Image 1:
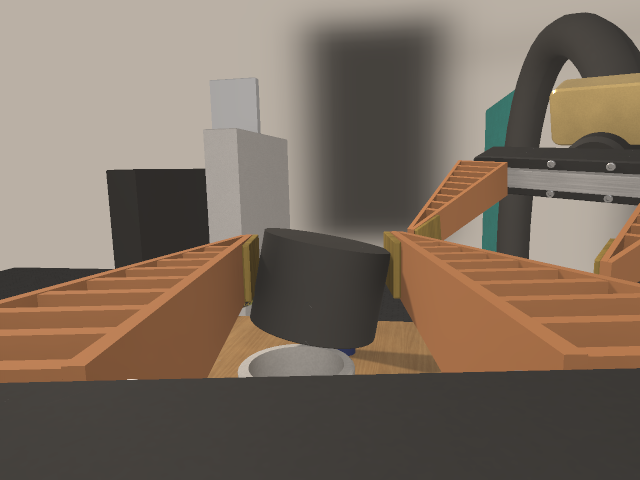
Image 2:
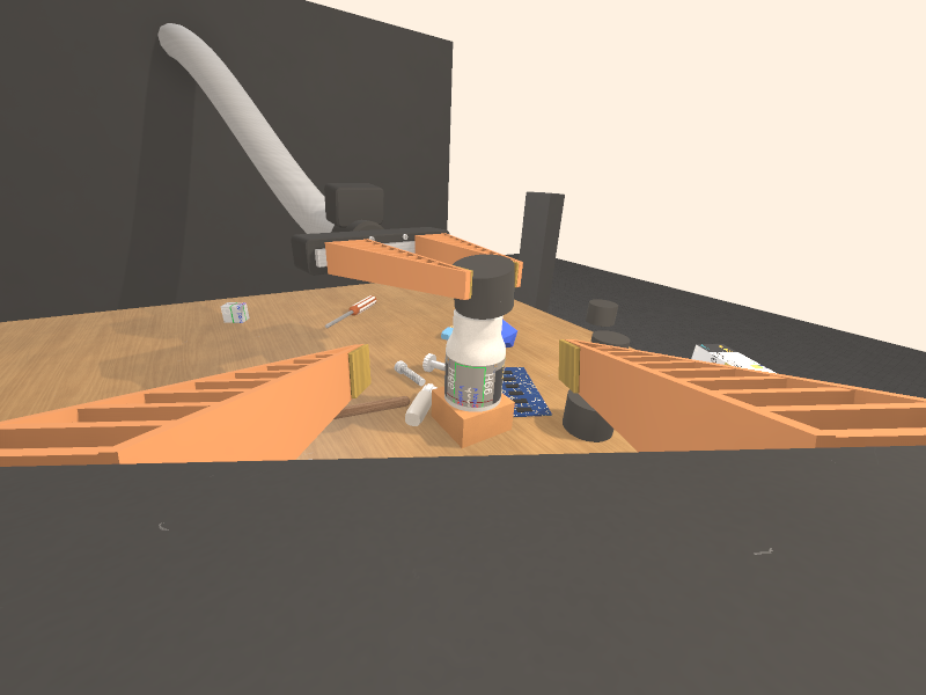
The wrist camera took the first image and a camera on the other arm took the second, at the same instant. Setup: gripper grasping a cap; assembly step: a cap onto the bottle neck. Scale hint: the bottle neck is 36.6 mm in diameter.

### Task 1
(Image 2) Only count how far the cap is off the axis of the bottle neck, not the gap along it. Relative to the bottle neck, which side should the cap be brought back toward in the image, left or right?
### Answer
Left

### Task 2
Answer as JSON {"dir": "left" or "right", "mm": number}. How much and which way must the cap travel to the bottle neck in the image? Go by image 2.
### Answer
{"dir": "left", "mm": 4}

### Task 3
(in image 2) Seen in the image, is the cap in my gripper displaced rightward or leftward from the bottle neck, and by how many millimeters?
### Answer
Rightward, 4 mm

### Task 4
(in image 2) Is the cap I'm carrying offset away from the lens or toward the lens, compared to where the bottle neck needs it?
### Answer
It's offset toward the lens.

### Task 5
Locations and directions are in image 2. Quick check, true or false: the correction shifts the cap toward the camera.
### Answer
False

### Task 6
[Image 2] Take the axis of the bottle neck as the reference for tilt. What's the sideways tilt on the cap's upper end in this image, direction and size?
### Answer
Left, 6°

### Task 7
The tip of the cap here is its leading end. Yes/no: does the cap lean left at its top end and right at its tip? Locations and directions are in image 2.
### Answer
yes

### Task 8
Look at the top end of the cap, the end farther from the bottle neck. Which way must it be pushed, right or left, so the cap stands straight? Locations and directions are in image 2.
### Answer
Right

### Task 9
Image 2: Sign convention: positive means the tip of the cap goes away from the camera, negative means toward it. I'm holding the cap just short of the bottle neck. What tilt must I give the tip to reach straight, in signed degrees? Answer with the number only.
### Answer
-11

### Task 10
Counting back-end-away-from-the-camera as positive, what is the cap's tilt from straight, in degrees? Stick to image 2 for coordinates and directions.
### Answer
-11 degrees

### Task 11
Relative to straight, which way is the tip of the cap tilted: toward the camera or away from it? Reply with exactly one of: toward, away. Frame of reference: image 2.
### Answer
away
